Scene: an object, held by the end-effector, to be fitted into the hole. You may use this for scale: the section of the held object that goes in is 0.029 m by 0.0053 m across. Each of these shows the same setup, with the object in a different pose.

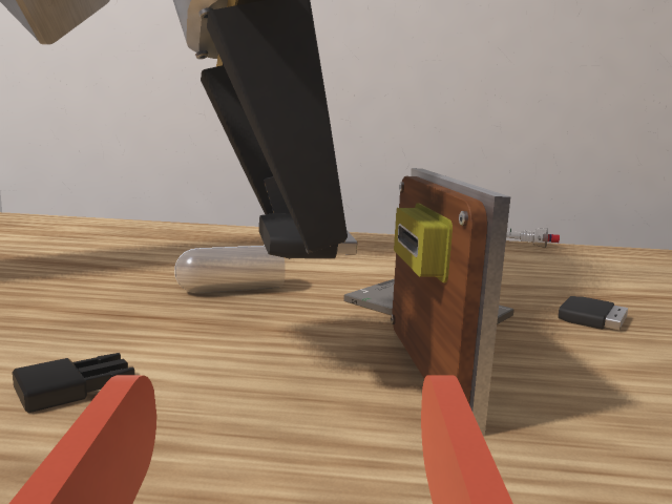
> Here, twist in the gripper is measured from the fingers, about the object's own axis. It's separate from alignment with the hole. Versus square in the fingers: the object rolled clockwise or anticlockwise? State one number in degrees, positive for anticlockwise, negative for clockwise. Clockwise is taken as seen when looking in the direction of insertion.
-23
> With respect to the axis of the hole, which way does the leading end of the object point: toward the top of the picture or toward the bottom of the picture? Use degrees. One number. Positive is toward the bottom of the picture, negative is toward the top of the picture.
1
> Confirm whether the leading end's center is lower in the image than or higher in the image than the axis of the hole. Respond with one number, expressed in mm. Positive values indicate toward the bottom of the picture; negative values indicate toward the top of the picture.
-1
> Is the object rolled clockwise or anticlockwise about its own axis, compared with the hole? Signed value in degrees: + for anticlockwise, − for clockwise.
-6
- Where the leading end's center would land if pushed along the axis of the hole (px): (408, 236)
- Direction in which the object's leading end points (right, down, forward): [0.96, 0.02, 0.27]

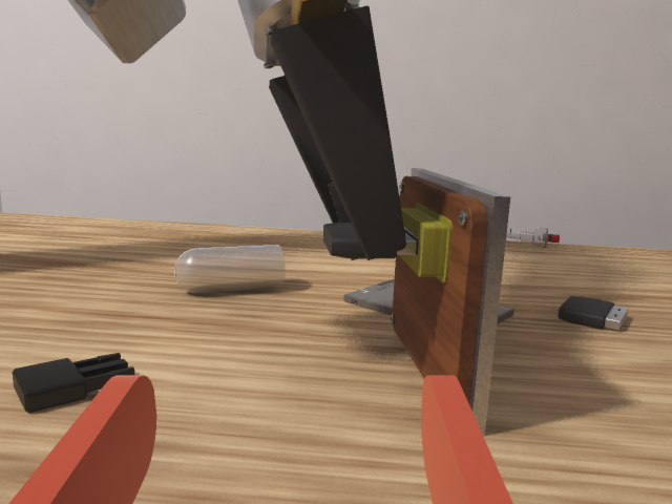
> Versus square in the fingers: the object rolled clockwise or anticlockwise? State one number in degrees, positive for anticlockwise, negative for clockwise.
-14
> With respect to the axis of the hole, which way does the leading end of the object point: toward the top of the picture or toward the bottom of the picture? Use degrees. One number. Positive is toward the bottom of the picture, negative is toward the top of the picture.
0
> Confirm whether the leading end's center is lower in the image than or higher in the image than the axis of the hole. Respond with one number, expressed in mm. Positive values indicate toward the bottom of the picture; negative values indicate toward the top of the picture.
0
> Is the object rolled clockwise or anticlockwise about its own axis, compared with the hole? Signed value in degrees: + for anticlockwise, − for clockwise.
0
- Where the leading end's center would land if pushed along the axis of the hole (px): (407, 240)
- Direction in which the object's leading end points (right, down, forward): [0.99, 0.01, 0.13]

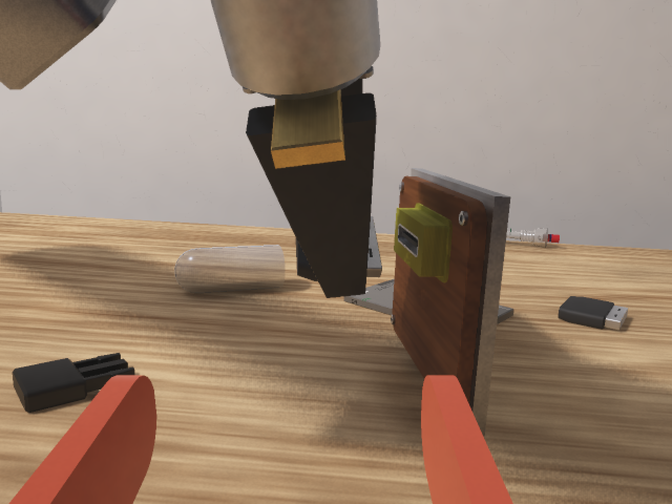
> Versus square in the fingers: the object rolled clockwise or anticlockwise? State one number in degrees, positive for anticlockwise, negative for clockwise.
0
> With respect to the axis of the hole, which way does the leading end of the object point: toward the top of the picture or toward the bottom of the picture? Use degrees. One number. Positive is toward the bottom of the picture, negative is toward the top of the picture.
1
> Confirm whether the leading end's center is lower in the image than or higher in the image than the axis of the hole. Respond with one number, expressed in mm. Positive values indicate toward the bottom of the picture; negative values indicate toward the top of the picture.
3
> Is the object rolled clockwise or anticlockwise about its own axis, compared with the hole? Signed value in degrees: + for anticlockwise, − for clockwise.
-33
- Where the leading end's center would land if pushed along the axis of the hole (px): (405, 246)
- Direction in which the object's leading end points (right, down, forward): [0.99, 0.03, 0.14]

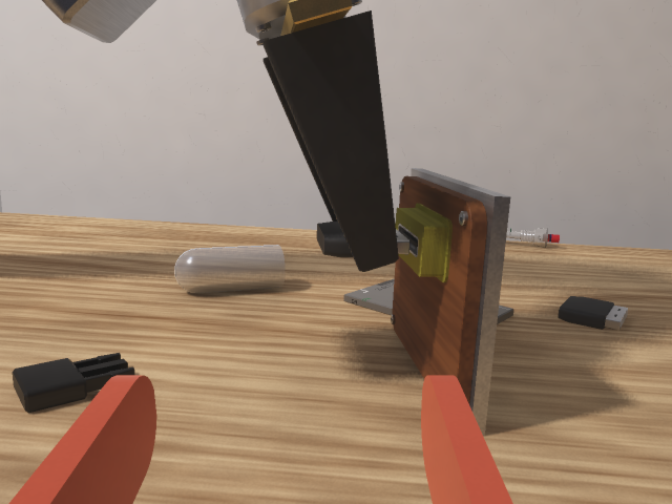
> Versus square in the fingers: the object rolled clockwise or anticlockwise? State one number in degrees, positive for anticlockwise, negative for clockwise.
0
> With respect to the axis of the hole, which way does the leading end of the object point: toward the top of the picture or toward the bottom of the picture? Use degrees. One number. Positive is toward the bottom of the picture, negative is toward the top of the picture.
0
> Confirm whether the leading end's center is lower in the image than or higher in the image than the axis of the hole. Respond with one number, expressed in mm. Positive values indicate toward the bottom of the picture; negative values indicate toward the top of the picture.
0
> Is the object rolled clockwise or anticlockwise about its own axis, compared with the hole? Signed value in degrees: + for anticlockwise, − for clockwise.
0
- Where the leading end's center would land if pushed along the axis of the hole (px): (407, 239)
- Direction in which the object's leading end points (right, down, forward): [0.99, 0.01, 0.13]

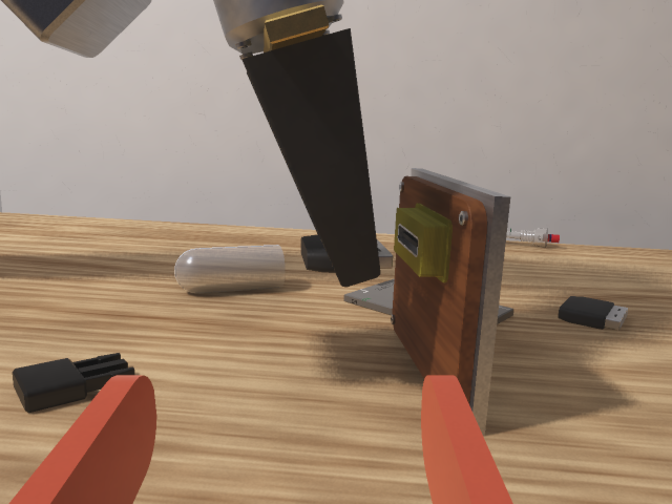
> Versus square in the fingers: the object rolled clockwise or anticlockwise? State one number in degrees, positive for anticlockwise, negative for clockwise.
0
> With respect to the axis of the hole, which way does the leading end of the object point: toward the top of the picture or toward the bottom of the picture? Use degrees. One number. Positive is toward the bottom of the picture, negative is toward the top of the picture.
0
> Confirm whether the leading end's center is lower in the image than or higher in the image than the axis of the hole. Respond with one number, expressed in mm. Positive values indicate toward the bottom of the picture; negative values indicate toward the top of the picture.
5
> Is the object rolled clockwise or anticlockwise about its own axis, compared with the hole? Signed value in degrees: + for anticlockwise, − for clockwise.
0
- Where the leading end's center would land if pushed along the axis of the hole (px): (406, 253)
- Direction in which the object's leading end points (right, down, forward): [0.99, 0.01, 0.14]
